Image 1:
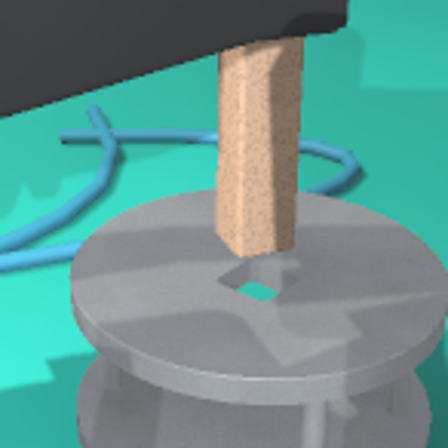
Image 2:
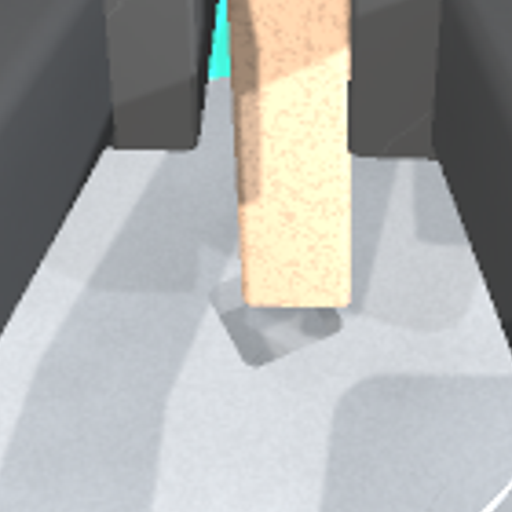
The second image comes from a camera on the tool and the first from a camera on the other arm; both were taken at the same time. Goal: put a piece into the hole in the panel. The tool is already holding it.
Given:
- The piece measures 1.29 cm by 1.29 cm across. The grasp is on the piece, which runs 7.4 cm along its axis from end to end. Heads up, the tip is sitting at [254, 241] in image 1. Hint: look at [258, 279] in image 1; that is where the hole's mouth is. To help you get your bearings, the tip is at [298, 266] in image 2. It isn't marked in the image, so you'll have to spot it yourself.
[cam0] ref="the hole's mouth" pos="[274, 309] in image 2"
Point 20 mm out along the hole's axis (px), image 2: [273, 199]
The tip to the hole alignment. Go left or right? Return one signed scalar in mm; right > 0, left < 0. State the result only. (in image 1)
1
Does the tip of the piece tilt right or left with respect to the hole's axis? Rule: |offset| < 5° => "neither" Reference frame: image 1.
neither
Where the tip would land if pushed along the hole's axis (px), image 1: [252, 288]
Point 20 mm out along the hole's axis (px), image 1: [262, 195]
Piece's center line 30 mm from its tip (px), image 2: [294, 87]
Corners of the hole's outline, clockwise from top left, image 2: [204, 290], [298, 251], [347, 328], [248, 371]
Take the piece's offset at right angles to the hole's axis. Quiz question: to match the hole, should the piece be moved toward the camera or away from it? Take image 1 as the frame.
Away from it
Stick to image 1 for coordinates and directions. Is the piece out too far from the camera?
No
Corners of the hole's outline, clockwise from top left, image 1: [213, 280], [252, 257], [302, 277], [264, 302]
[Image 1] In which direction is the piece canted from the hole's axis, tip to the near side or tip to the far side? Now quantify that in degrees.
0°
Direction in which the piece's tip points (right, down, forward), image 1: [-0.02, 0.85, 0.53]
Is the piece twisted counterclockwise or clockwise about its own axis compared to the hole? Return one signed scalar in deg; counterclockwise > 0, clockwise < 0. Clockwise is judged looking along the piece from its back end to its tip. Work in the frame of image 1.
-29
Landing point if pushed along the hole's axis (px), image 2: [298, 326]
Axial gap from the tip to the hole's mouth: 11 mm
